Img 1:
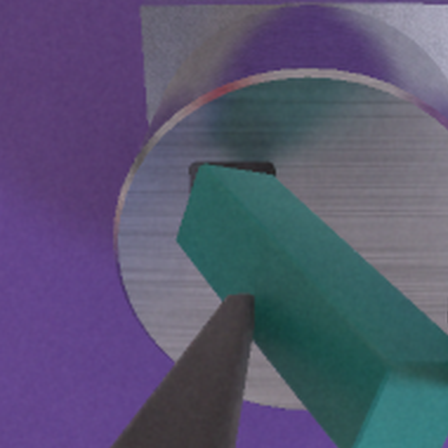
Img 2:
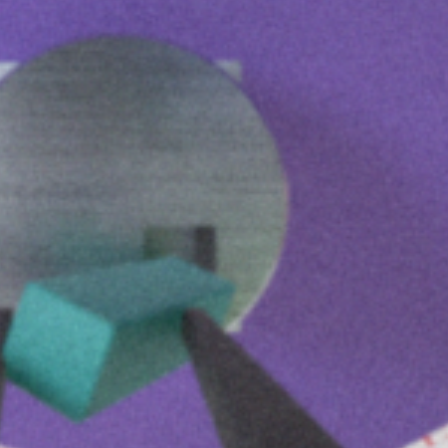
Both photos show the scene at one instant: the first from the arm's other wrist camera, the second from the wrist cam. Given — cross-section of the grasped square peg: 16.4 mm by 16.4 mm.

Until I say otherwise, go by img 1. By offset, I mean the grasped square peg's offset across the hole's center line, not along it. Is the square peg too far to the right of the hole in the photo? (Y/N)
N
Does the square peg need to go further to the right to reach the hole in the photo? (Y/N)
Y
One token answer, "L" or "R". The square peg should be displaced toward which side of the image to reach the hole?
R
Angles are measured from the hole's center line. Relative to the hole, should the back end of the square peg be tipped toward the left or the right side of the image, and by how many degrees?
Toward the left side, 27.8 degrees
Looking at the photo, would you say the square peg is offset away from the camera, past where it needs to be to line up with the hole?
No
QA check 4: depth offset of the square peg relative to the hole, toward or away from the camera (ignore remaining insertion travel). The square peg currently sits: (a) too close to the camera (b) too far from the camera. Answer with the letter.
a
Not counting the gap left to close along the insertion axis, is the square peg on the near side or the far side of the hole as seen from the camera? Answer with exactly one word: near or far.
near
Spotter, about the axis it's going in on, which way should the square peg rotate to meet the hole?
Counterclockwise
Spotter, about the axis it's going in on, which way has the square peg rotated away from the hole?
Clockwise
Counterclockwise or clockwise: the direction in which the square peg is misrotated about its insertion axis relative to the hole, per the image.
clockwise
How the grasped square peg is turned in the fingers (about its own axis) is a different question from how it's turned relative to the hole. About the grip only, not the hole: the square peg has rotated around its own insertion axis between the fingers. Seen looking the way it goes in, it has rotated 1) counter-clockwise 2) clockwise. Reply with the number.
2
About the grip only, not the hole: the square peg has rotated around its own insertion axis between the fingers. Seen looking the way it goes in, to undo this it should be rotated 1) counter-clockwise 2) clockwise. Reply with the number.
1
